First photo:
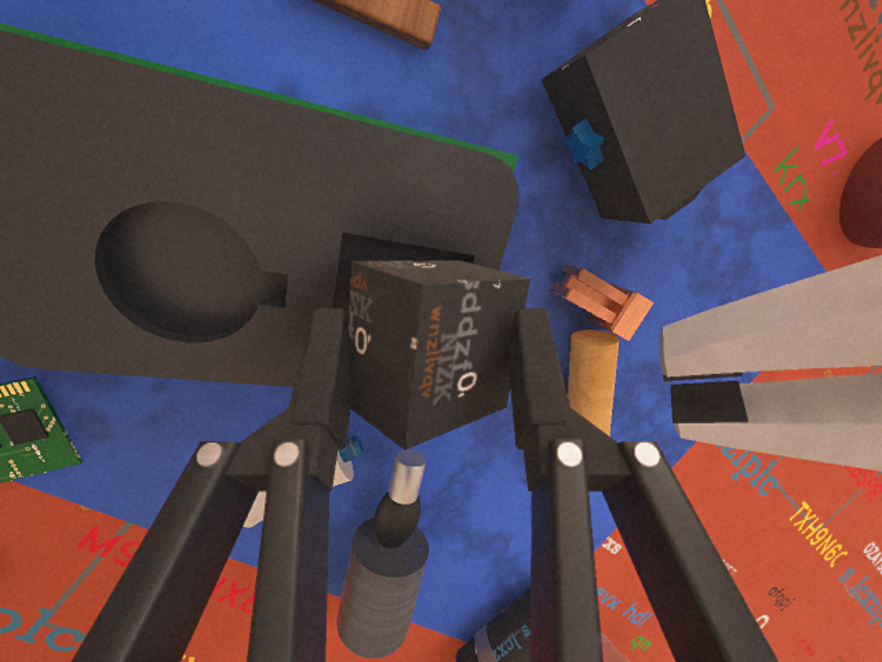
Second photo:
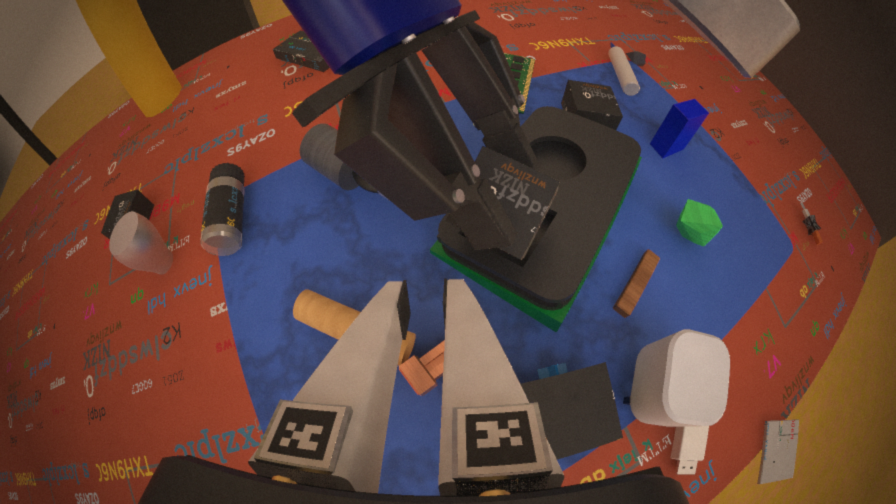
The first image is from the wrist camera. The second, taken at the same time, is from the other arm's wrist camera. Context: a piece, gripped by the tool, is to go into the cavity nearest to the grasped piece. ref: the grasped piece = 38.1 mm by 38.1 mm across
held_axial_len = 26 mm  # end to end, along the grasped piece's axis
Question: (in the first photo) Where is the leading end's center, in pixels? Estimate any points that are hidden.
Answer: [405, 327]
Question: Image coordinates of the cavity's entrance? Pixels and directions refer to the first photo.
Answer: [399, 306]
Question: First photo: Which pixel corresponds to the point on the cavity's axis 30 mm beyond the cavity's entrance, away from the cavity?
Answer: [412, 354]
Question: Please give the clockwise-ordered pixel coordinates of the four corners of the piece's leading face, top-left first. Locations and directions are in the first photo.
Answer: [351, 261], [459, 260], [444, 375], [343, 403]
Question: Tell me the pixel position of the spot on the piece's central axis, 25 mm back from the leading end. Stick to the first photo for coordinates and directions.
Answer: [469, 356]
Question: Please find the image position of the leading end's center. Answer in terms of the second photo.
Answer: [508, 207]
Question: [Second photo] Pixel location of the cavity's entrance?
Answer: [508, 222]
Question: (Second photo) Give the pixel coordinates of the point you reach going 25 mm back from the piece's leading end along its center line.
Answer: [502, 201]
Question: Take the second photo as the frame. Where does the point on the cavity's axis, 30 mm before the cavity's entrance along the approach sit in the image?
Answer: [509, 186]
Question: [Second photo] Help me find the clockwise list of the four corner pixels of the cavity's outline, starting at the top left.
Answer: [496, 184], [557, 212], [523, 267], [457, 233]
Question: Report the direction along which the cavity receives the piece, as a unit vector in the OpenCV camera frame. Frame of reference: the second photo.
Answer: [0.11, 0.50, 0.86]
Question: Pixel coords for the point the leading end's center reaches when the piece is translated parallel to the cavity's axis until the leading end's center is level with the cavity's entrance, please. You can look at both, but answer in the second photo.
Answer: [507, 222]
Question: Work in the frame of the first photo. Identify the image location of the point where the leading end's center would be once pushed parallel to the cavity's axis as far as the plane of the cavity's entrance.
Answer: [399, 308]
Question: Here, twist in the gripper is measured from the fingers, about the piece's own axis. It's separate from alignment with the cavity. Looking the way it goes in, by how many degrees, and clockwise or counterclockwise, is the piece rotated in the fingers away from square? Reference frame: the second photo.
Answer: It's rotated 10° clockwise away from square.
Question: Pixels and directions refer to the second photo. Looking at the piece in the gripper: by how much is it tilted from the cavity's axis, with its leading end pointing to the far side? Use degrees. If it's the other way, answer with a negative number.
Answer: +32
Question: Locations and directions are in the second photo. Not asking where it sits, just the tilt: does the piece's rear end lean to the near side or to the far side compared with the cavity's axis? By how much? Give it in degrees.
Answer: Near side, 32°
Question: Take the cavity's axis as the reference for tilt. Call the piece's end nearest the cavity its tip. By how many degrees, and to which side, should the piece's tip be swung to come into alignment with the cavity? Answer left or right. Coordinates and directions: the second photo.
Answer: 6 degrees, left
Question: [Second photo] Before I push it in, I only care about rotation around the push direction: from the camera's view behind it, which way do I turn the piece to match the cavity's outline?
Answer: Clockwise
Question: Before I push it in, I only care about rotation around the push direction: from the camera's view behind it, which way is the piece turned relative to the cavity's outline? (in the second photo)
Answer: Counterclockwise
